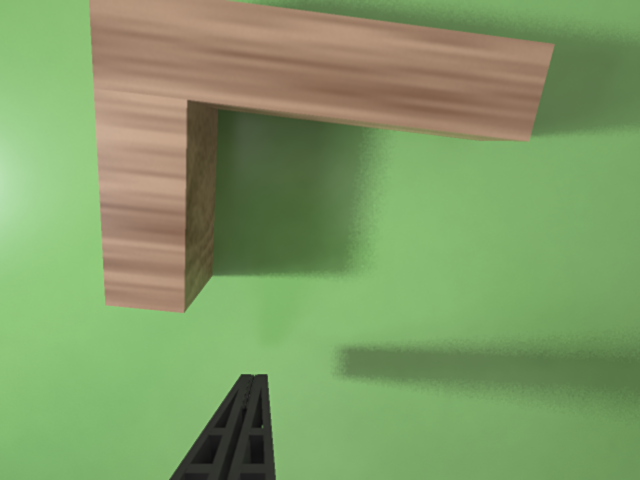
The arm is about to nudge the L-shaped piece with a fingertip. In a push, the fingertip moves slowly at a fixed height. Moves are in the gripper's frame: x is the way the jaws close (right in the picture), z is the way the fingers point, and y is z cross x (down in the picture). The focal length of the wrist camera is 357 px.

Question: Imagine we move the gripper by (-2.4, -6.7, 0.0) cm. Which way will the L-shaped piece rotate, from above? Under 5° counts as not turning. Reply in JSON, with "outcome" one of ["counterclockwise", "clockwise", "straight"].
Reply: {"outcome": "clockwise"}
